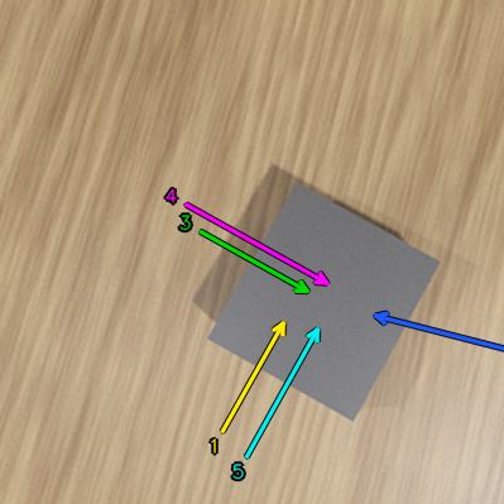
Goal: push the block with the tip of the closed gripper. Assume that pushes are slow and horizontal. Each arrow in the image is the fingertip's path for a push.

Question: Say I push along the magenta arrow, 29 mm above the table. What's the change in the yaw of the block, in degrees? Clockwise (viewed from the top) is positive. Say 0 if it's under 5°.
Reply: 22
